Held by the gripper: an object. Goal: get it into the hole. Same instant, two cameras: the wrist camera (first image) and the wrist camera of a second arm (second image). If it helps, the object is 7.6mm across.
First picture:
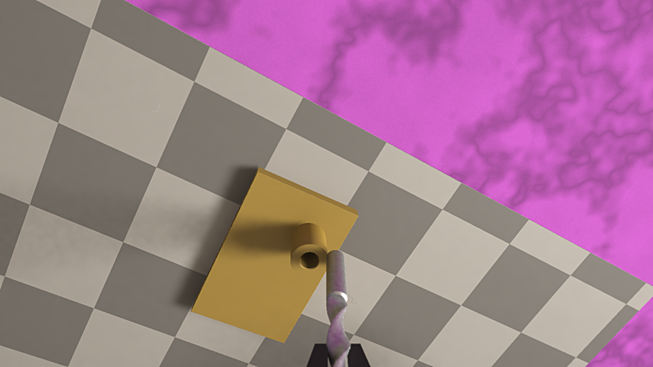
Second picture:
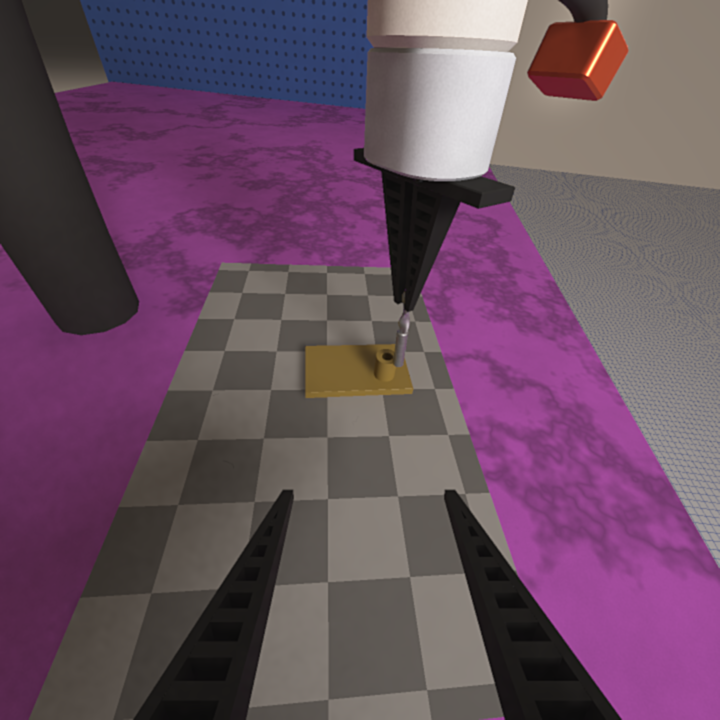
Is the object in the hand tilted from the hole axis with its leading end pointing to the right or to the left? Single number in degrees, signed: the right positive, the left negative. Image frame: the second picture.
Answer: 3

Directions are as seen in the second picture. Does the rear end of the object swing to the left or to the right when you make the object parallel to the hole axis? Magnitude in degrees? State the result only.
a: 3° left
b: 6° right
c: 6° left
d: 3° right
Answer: d

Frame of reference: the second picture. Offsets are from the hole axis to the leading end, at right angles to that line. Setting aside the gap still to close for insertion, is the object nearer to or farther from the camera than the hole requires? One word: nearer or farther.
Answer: nearer

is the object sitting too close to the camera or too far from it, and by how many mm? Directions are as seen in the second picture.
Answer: too close to the camera, 6.4 mm

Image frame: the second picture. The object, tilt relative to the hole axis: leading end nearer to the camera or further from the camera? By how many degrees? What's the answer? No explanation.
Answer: nearer, 3°

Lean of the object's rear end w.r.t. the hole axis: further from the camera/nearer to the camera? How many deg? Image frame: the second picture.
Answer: further, 3°
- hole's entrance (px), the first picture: [309, 260]
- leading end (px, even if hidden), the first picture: [335, 256]
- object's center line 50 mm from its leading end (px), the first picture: [338, 343]
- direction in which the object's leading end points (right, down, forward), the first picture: [0.00, -0.37, 0.93]
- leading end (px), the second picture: [397, 364]
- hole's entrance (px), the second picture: [387, 356]
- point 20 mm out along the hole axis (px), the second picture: [390, 335]
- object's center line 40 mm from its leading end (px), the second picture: [404, 318]
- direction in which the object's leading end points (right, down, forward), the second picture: [-0.03, 0.75, 0.66]
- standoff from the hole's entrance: 0.4 mm
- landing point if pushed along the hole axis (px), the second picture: [397, 364]
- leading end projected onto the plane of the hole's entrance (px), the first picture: [335, 256]

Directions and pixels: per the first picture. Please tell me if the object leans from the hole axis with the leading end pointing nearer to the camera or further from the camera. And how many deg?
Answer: 0°
